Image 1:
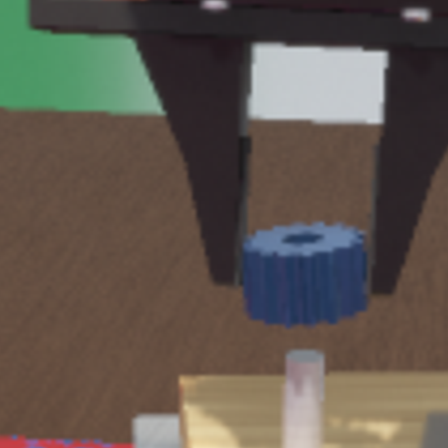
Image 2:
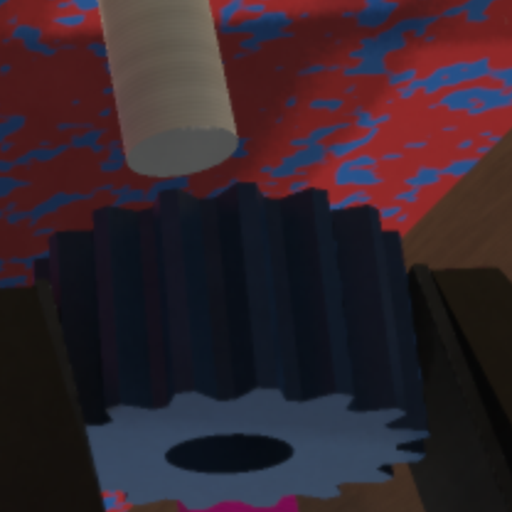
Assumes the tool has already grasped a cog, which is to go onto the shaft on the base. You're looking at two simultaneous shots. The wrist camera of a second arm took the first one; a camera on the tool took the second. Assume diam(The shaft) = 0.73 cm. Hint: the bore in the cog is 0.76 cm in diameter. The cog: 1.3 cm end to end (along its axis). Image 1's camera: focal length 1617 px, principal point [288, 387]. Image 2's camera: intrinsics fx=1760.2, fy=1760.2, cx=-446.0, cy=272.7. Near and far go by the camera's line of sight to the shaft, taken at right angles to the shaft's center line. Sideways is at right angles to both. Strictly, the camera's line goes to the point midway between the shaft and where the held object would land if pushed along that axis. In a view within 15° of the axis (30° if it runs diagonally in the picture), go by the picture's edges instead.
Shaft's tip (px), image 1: [305, 356]
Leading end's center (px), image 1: [306, 308]
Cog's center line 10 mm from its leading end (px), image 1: [303, 255]
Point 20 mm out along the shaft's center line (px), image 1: [308, 251]
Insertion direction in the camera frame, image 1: [-0.03, 0.94, 0.35]
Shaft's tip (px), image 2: [181, 151]
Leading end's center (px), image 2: [210, 263]
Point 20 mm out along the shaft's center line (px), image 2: [235, 428]
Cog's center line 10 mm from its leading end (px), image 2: [224, 406]
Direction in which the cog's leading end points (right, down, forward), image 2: [0.07, -0.91, 0.42]
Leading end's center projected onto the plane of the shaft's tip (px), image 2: [187, 143]
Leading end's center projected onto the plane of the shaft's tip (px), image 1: [305, 353]
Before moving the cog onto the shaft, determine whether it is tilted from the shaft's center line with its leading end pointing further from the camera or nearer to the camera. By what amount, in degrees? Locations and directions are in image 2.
Further, 2 degrees
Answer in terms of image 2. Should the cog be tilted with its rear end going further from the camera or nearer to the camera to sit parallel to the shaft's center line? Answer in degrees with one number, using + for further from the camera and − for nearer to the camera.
2
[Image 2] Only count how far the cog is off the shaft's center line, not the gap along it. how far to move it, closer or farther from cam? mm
farther, 1.1 mm
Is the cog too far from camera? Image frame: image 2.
No
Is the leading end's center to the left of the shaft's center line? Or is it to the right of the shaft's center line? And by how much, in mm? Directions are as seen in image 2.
Right, 0.4 mm
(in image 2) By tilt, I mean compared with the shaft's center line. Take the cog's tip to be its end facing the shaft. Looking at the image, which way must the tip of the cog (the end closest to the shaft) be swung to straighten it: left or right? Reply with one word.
left
